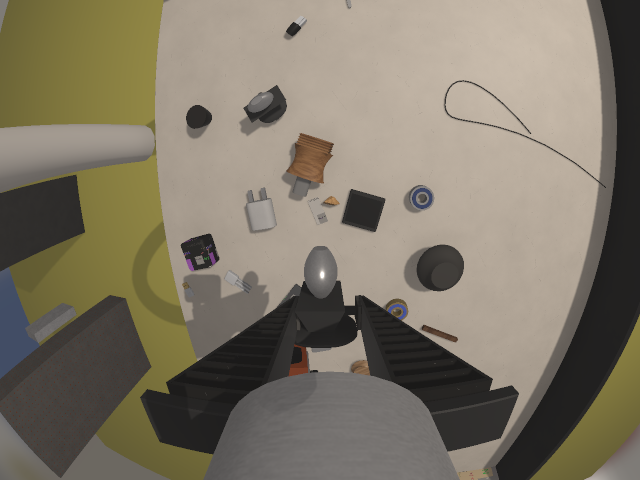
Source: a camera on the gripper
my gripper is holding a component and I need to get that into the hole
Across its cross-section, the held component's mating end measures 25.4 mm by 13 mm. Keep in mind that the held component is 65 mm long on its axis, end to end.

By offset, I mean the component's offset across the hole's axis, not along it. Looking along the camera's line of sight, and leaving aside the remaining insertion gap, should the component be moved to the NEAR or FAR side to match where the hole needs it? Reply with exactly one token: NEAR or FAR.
FAR
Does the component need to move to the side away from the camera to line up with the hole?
Yes
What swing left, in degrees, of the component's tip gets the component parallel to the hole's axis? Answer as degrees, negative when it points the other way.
0
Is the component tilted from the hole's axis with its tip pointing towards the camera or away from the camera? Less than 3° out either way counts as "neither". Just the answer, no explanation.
neither
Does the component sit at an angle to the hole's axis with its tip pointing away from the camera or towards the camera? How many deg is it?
1° towards
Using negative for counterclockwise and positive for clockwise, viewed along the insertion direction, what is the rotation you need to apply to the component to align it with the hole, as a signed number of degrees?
-6°
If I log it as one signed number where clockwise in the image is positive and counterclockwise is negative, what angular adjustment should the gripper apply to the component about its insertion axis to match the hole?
-6°
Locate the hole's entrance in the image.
(291, 354)
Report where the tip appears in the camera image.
(322, 343)
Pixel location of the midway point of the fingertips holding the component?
(328, 306)
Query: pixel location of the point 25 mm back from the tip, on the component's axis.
(321, 309)
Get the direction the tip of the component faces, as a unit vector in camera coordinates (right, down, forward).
[0.01, 0.99, 0.17]
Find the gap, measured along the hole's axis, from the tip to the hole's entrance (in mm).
11.3
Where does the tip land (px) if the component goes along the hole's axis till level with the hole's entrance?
(322, 357)
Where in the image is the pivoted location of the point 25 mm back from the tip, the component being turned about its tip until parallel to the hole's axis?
(321, 309)
